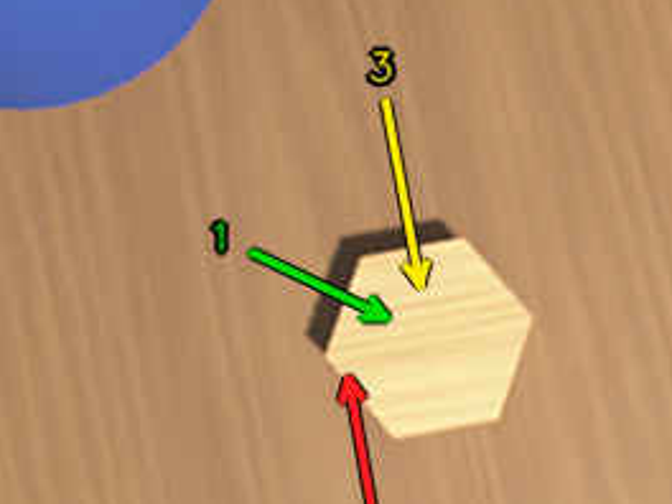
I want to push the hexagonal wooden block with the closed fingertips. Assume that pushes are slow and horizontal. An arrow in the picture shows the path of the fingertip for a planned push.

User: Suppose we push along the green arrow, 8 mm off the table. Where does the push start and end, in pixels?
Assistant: From (252, 252) to (386, 317)

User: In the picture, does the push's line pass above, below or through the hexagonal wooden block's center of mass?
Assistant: Through it

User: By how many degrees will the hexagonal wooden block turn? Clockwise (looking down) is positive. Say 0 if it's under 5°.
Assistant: 0
